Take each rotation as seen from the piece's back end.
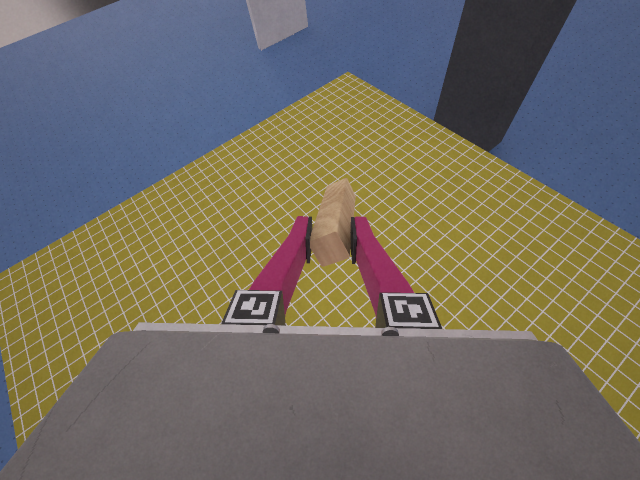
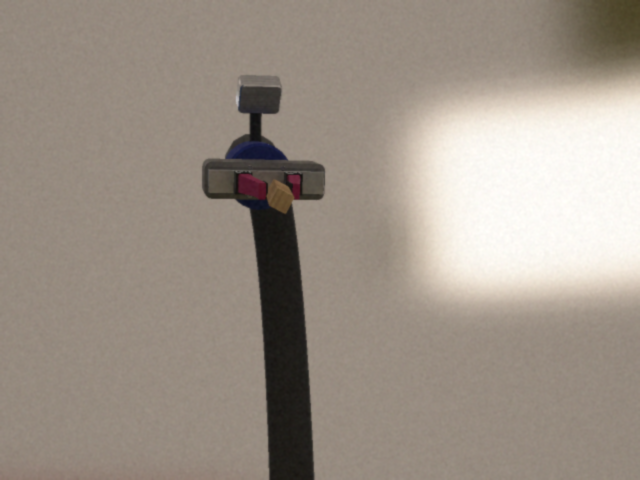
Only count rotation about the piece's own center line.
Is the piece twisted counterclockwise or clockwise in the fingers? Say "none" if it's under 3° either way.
counterclockwise
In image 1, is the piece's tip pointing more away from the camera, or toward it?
away
